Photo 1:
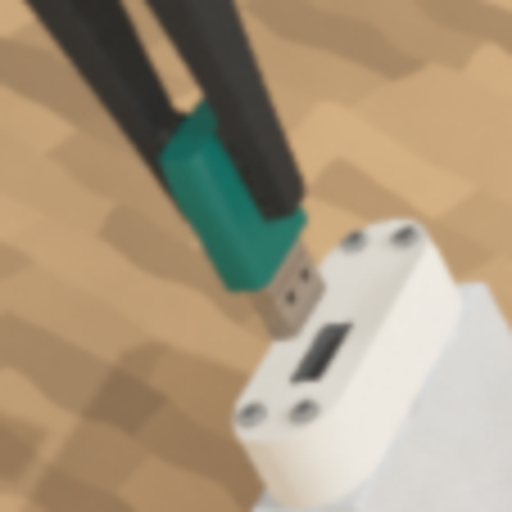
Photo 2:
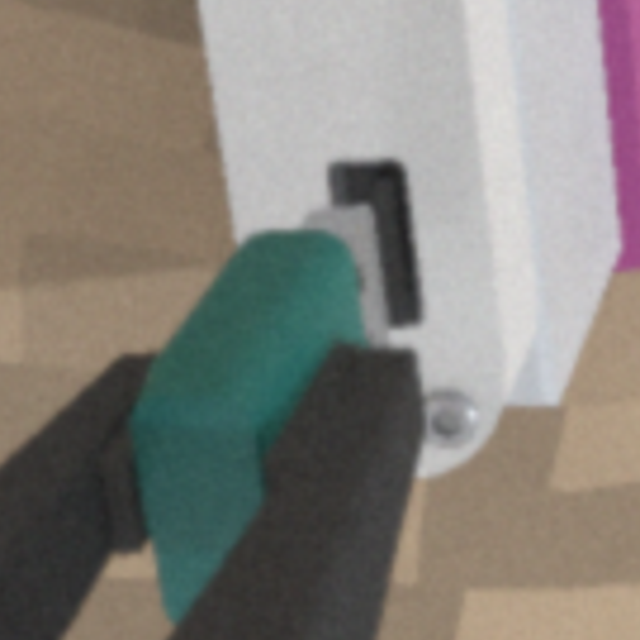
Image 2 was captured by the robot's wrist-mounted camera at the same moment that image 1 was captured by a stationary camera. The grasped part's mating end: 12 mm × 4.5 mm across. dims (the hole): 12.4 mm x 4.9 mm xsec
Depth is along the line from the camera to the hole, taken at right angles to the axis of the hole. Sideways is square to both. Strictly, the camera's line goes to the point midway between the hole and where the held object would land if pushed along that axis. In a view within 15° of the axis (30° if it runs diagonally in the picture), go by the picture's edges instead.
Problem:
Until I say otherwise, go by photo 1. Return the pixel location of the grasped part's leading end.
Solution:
(301, 314)

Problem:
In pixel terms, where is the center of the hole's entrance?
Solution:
(321, 352)

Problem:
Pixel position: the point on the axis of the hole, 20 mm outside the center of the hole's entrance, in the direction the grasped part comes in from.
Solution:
(267, 254)

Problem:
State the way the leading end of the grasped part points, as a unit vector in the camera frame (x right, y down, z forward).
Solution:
[0.36, 0.82, 0.44]

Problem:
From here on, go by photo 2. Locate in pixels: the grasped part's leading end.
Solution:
(352, 284)

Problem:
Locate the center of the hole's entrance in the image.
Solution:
(376, 244)

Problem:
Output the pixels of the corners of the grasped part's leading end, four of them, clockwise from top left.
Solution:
(310, 206), (372, 205), (393, 359), (332, 361)

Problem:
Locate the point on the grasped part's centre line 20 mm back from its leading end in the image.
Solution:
(280, 399)

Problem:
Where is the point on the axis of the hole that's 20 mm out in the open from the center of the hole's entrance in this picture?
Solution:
(310, 352)

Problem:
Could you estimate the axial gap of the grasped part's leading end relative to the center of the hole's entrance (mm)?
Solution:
7.7

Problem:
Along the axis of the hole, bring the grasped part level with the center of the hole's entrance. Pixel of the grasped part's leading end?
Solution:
(376, 245)

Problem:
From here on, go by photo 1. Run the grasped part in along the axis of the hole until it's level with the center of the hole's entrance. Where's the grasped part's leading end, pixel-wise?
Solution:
(321, 352)
